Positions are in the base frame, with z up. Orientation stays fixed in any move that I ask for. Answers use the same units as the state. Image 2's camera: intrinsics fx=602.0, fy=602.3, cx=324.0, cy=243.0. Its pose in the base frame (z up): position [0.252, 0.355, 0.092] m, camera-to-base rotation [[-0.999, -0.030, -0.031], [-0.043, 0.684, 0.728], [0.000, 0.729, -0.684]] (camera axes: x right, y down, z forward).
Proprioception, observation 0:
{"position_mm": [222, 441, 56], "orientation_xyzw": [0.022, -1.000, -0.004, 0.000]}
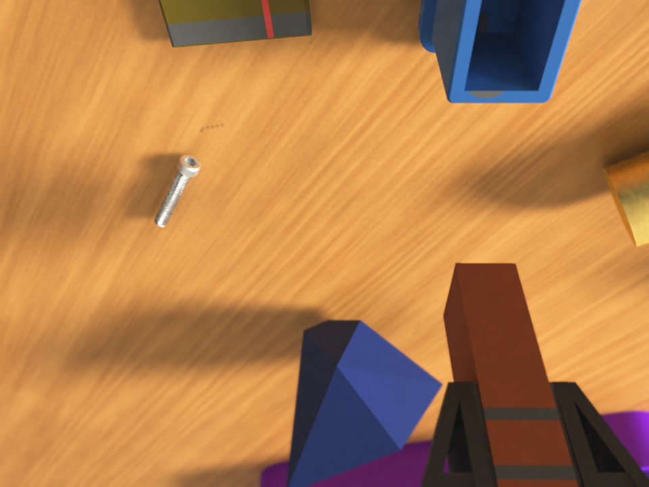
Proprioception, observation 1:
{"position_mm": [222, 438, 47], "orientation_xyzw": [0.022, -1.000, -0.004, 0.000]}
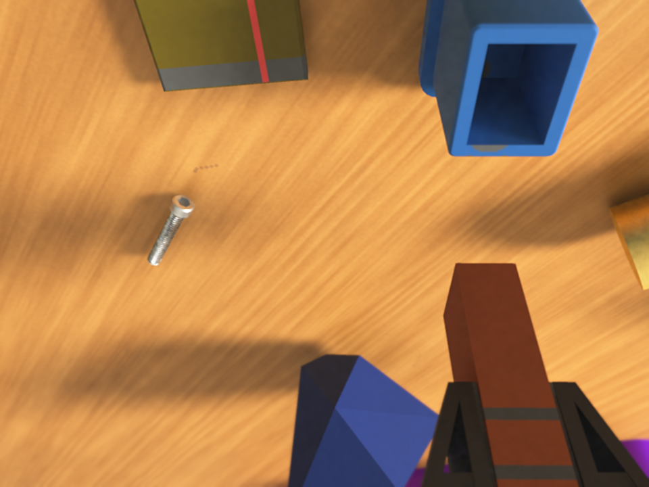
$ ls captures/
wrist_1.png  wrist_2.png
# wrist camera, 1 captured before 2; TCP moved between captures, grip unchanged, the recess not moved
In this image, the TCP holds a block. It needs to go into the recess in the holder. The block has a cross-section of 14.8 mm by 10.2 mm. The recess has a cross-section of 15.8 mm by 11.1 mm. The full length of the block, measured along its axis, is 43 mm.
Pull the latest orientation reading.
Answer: [0.022, -1.000, -0.004, 0.000]
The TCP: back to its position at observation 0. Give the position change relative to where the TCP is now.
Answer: [0, 3, 9]
